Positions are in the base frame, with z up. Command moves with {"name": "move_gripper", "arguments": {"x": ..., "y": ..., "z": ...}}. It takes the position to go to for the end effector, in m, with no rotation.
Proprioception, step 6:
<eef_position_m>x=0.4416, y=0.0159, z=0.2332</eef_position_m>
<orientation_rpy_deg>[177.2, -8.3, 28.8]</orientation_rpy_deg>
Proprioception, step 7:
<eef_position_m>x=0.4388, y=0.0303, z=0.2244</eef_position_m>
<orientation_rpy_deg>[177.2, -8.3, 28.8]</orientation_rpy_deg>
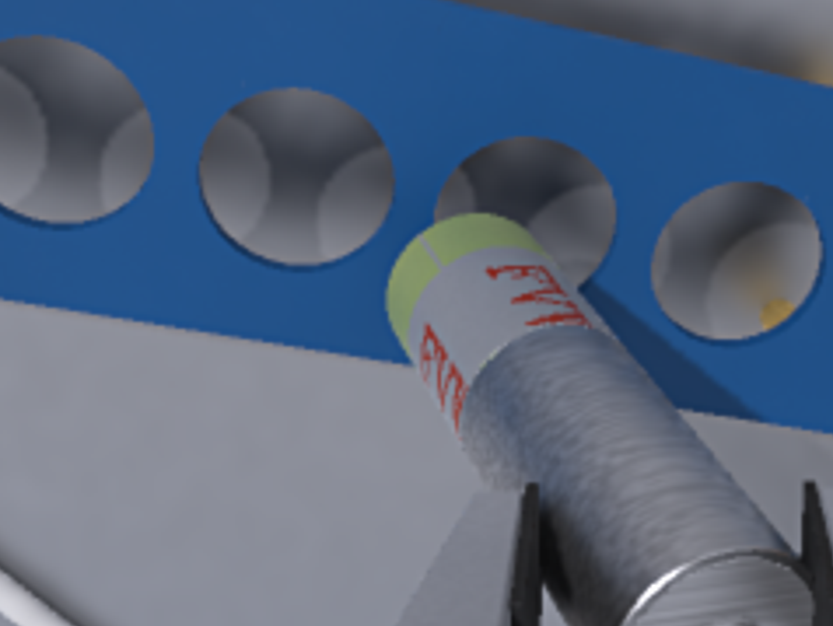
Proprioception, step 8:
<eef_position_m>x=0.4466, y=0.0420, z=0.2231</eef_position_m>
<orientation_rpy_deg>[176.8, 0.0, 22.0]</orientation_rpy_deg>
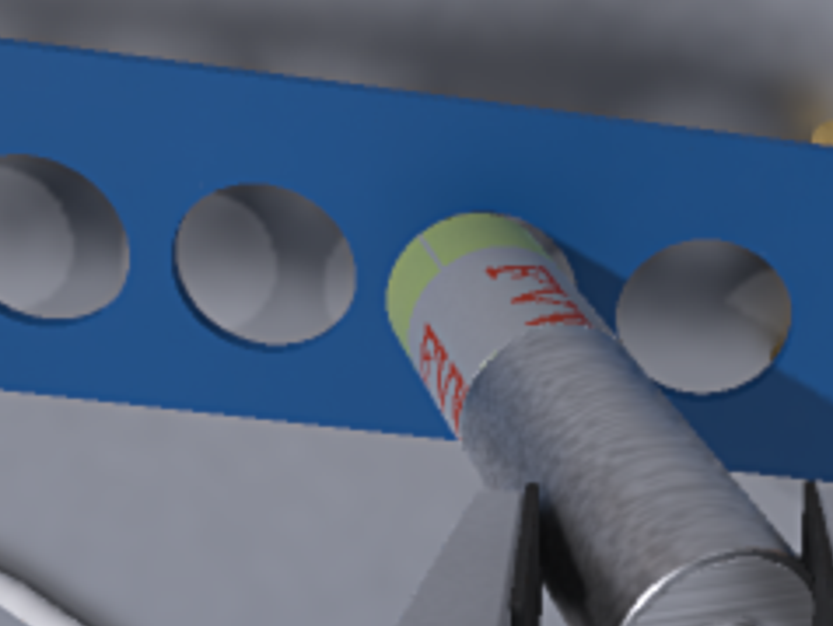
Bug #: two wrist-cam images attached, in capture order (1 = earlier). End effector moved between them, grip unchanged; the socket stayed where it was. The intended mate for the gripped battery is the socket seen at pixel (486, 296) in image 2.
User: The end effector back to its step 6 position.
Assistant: {"name": "move_gripper", "arguments": {"x": 0.4416, "y": 0.0159, "z": 0.2332}}
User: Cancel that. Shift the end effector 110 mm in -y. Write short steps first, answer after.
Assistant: Now at x=0.4466, y=0.0420, z=0.2231
Move by x=0.0000, y=-0.1100, z=0.0000
x: 0.4466 + 0.0000 = 0.4466
y: 0.0420 - 0.1100 = -0.0680
z: 0.2231 + 0.0000 = 0.2231
=> {"name": "move_gripper", "arguments": {"x": 0.4466, "y": -0.0680, "z": 0.2231}}
